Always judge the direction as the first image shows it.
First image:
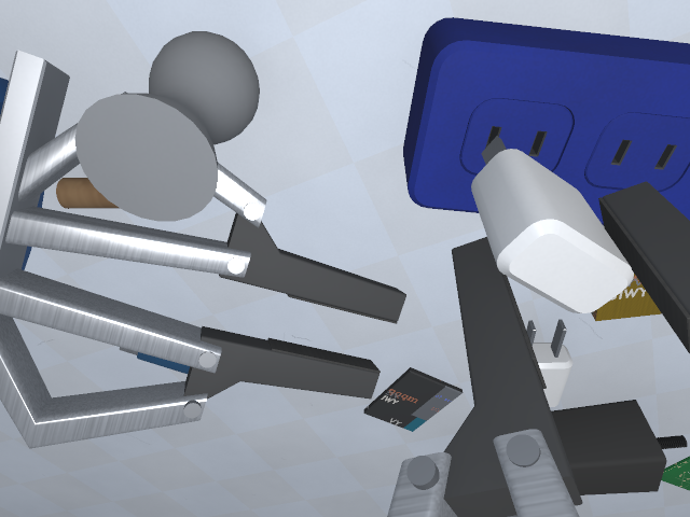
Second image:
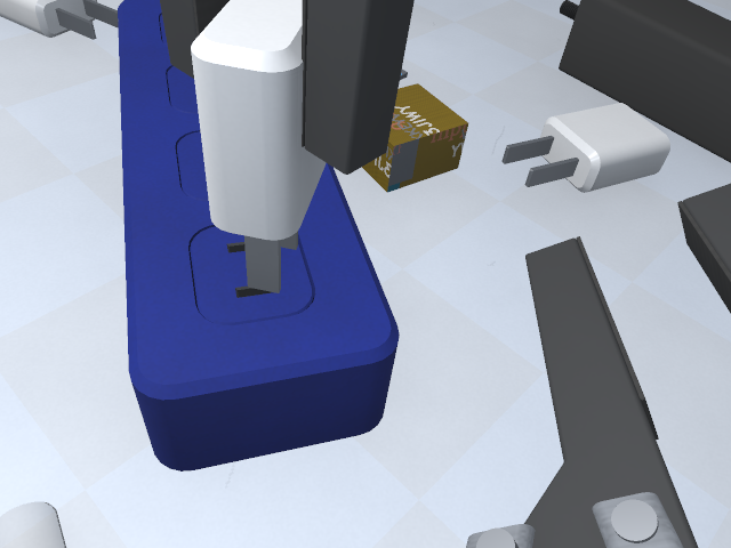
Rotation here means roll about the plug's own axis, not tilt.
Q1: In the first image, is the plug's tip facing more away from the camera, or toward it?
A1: Away

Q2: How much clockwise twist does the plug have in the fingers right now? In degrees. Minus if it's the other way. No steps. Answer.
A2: -31.4
